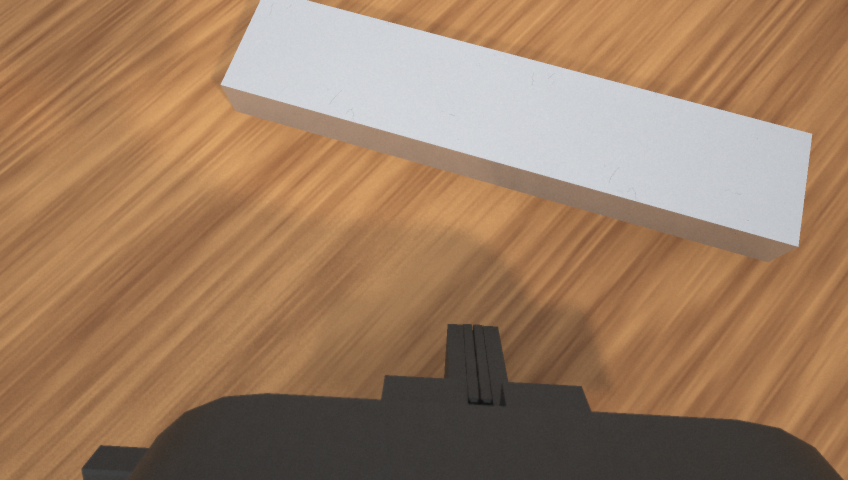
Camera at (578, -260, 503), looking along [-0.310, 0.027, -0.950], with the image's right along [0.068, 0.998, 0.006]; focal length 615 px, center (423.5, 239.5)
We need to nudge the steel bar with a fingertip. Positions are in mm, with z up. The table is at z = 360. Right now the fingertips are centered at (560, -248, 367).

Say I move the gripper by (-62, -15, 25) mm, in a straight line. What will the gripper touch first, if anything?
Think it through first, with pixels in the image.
Path of the gripper's tip: (470, 352) to (382, 45)
Height above the table: 7 mm to 33 mm
Nothing is in the way.
Answer: Nothing
